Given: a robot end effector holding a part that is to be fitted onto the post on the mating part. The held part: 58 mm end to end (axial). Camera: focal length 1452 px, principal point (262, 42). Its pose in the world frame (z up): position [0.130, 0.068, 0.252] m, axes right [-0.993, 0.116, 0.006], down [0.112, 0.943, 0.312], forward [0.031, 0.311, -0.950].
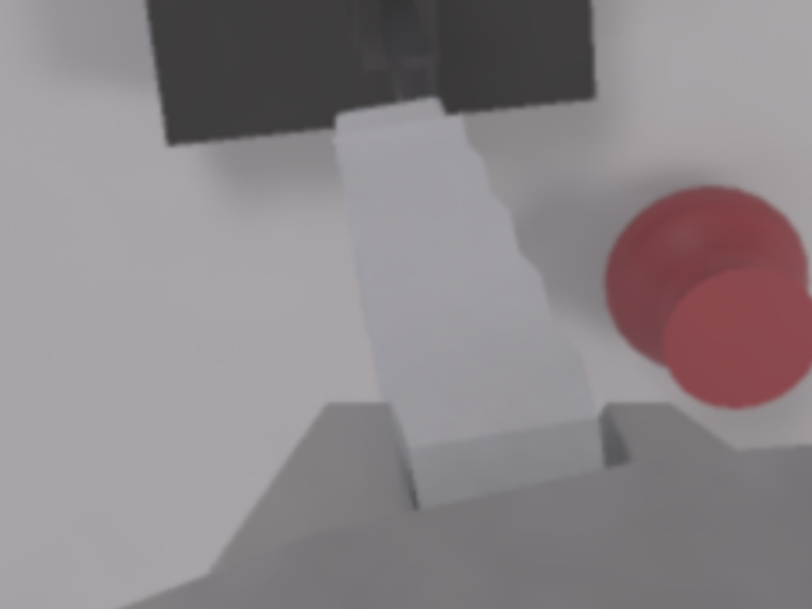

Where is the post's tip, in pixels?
(420, 96)

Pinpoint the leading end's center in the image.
(397, 177)

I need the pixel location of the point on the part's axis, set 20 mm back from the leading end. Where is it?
(426, 268)

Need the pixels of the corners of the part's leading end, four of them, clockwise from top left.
(334, 113), (438, 95), (459, 238), (357, 255)

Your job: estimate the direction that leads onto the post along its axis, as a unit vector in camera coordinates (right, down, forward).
[-0.01, -0.31, 0.95]

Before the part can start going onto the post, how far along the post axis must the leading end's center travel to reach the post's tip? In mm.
16 mm

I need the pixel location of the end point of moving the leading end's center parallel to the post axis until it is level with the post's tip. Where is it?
(383, 114)

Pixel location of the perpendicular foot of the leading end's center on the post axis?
(439, 157)

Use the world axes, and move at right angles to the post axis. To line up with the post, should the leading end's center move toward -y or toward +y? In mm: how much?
-y, 1 mm

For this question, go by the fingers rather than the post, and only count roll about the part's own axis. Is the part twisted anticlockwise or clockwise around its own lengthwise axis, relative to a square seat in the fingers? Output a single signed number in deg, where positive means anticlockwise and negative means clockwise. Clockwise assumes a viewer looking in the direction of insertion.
10

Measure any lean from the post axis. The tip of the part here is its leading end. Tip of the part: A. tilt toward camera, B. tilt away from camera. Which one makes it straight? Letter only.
A

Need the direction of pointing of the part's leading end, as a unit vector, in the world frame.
[0.02, 0.05, -1.00]

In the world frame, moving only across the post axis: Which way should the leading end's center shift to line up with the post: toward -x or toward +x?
-x

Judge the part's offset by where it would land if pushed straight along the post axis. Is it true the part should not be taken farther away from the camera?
Yes

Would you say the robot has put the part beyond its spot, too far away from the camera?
Yes

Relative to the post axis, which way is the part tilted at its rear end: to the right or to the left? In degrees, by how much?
right, 2°

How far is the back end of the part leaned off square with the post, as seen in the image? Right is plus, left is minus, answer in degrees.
2°

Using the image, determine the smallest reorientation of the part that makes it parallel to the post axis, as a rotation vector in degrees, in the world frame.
[-3, 1, 0]
